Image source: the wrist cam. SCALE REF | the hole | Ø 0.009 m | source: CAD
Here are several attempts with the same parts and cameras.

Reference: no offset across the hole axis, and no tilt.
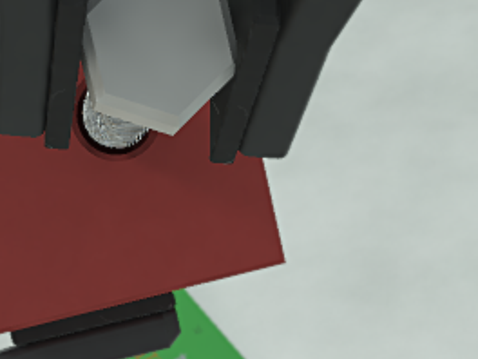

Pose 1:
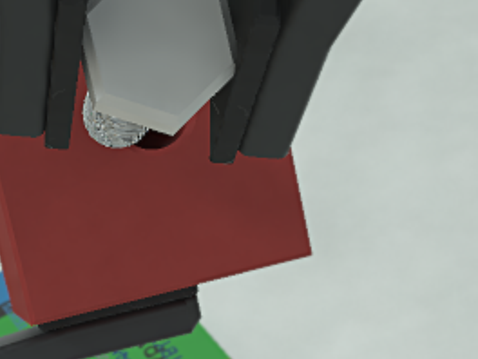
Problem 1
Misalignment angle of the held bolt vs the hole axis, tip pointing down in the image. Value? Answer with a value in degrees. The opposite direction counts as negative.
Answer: 2.8
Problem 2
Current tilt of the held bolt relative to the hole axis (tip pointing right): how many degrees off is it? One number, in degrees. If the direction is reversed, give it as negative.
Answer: 3.9
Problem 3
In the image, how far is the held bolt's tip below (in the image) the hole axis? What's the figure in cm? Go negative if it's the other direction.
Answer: 0.1
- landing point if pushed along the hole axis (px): x=111, y=116
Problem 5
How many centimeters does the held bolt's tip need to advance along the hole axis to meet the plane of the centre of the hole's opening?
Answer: Can't tell exactly when looking along the axis: probably 0 to 1.7 cm. A look from the side would settle it.

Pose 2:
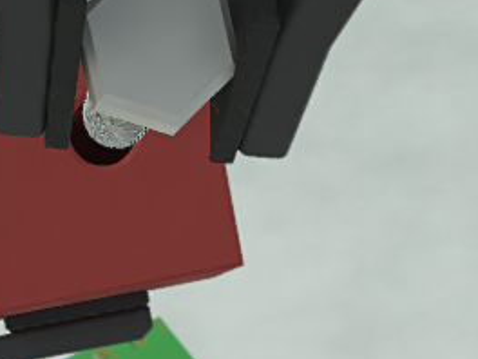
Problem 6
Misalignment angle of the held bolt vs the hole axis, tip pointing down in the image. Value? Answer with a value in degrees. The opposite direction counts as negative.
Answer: -2.4
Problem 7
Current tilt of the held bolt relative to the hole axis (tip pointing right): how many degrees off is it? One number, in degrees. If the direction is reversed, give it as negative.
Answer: 0.1
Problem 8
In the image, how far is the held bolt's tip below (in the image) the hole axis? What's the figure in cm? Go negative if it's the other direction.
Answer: 0.2
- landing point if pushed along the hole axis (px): x=99, y=149
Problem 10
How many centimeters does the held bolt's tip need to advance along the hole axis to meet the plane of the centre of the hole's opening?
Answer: Can't tell exactly when looking along the axis: probably 2.3 to 4.3 cm. A look from the side would settle it.

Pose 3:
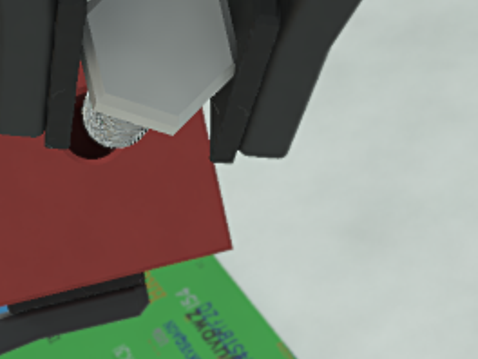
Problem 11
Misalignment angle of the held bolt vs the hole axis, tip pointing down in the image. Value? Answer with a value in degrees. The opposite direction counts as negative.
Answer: 3.4
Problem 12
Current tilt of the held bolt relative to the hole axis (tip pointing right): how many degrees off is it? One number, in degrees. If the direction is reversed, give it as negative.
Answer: -0.9
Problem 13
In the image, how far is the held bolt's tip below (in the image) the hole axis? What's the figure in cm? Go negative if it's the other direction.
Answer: 0.1
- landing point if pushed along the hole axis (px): x=100, y=131
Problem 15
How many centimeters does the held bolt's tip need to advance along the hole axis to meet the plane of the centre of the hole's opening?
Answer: Can't tell exactly when looking along the axis: probably 3 to 5.1 cm. A look from the side would settle it.

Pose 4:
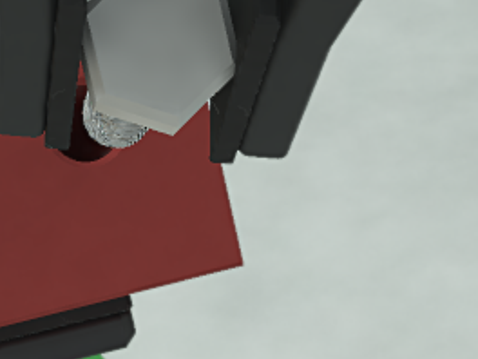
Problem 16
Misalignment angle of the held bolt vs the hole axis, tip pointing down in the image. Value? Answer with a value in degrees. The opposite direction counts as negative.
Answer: -0.8
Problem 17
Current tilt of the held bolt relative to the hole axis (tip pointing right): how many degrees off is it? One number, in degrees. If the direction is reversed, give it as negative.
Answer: 6.8
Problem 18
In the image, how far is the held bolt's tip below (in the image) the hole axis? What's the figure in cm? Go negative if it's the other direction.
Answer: 0.0
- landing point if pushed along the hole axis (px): x=101, y=124
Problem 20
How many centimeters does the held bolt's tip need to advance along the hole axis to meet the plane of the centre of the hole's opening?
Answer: Can't tell exactly when looking along the axis: probably 0.4 to 2.3 cm. A look from the side would settle it.

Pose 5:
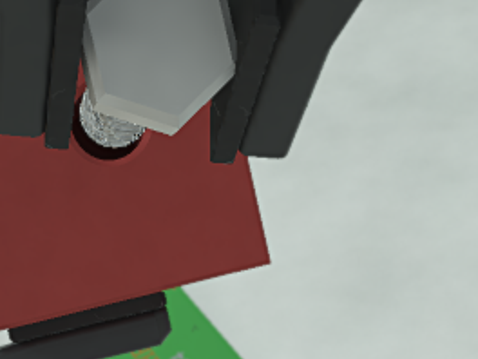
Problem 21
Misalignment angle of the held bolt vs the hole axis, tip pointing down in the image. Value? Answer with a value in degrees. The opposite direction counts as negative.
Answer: -0.1
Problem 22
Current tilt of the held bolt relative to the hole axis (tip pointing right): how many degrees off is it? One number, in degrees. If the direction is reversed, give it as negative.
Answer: -0.4
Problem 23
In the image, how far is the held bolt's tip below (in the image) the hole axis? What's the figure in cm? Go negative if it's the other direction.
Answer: 0.0
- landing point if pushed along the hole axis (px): x=108, y=121
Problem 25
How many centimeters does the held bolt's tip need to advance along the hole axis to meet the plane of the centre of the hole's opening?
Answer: Can't tell exactly when looking along the axis: probably 0.3 to 2.2 cm. A look from the side would settle it.

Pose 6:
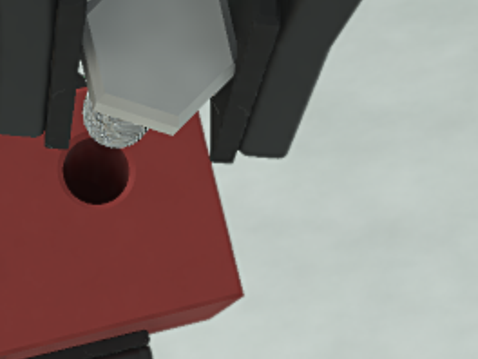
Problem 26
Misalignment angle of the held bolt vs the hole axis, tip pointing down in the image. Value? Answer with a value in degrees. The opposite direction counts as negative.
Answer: -6.8
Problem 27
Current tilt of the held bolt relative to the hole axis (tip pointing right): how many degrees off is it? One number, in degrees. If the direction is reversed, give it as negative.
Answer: 0.9
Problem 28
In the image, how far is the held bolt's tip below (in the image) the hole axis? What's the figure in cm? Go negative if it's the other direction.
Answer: 0.0
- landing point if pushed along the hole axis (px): x=96, y=167
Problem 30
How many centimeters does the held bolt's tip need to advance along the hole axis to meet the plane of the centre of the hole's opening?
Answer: Can't tell exactly when looking along the axis: probably 2.3 to 4.4 cm. A look from the side would settle it.

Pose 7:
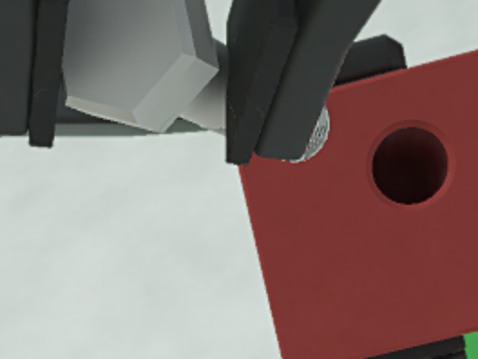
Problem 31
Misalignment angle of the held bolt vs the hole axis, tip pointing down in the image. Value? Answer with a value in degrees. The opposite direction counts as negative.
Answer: 1.7
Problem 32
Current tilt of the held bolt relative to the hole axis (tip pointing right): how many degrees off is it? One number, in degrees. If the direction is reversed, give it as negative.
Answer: 18.3
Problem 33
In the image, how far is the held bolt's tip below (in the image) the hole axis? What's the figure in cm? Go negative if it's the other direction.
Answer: -0.3
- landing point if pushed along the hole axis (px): x=297, y=139
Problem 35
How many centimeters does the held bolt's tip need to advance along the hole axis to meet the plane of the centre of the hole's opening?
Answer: Can't tell exactly when looking along the axis: probably 0.5 to 2.4 cm. A look from the side would settle it.
